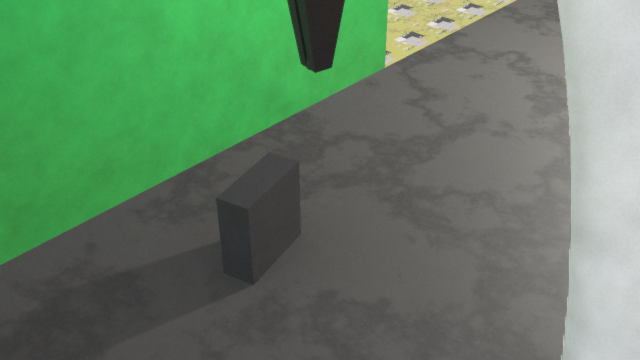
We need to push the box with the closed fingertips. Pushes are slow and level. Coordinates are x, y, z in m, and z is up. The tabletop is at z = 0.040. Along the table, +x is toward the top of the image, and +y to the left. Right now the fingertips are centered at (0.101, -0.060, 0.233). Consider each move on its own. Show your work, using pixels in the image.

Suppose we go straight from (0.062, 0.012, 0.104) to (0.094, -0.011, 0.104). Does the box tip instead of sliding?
Center of mass: (261, 217)
Path: (222, 244) to (255, 218)
The push is 0.064 m up, and the edge of the base is 0.040 m past the center of mass.
Tipping takes table friction over about 0.6, and most tables have less.
Answer: No

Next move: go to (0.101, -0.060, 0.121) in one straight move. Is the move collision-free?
Path of the gripper's tip: (316, 67) to (317, 196)
Height above the table: 0.193 m to 0.081 m
Nothing is in the way.
Answer: Yes
